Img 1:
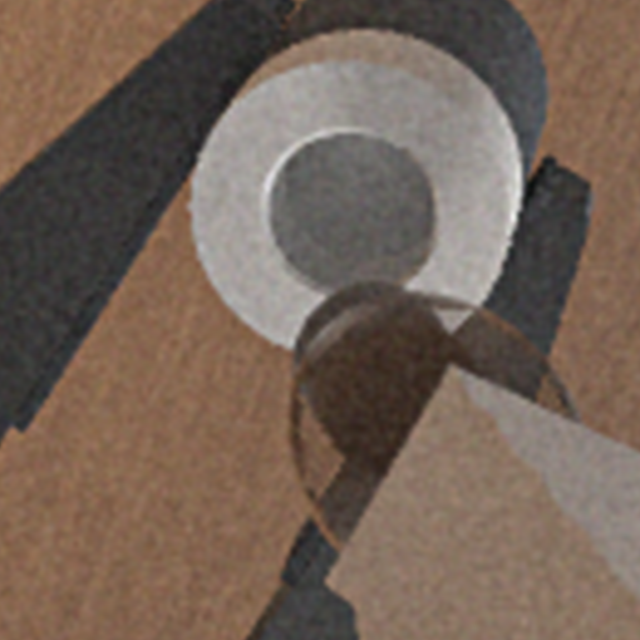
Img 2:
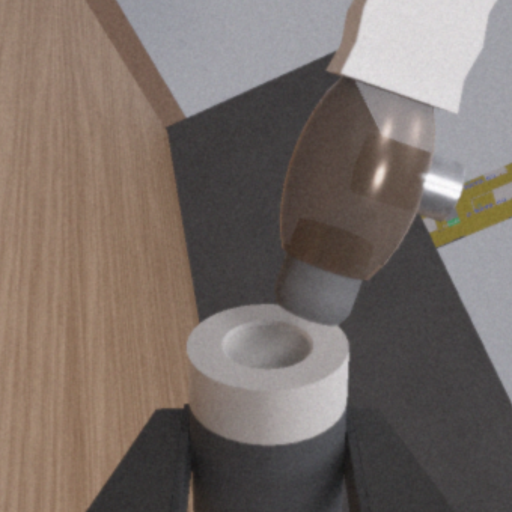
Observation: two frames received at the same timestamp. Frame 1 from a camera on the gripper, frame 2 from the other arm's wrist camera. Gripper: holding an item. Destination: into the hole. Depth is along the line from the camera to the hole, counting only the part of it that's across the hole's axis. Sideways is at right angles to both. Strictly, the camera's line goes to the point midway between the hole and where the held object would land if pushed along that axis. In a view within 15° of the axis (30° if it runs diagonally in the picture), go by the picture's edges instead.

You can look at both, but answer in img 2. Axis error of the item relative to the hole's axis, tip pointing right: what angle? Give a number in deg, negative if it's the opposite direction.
-19
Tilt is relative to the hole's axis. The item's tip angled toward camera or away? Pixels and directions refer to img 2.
toward
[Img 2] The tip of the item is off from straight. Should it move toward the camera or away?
away
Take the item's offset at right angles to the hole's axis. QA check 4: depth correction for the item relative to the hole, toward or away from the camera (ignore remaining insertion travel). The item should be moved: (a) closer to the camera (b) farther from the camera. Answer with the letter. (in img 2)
b
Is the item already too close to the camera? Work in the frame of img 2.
Yes
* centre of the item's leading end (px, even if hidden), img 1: (362, 346)
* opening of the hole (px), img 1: (350, 214)
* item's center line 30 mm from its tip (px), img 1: (538, 581)
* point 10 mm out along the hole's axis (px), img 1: (320, 278)
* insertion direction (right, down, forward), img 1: [-0.03, -0.25, 0.97]
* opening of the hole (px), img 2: (267, 343)
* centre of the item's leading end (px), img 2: (307, 311)
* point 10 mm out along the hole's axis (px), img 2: (267, 259)
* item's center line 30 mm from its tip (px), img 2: (412, 22)
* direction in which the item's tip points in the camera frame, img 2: [-0.32, 0.94, 0.14]
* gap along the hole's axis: 6 mm
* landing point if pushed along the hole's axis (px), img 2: (306, 362)
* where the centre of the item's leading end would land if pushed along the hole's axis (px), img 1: (378, 305)
